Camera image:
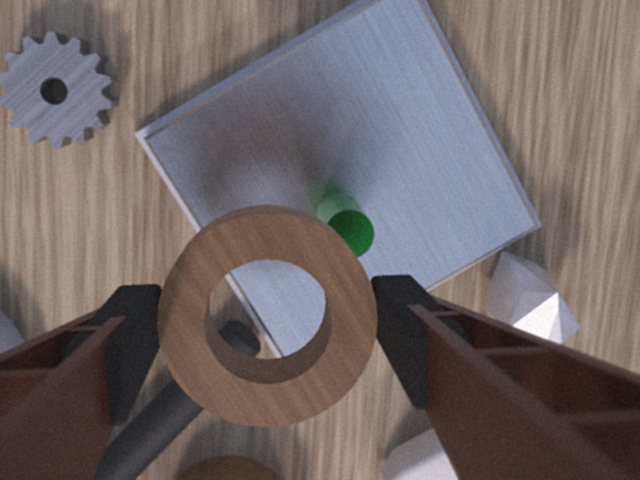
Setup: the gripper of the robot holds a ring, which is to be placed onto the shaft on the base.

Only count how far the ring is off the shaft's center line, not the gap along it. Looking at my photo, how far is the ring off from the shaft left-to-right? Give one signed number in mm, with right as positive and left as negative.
-17.6 mm
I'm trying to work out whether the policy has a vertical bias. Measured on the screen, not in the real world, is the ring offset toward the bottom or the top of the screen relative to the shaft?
Bottom
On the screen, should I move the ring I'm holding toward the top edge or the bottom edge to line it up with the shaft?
top
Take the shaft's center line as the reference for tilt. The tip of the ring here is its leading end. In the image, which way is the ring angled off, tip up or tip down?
Tip down
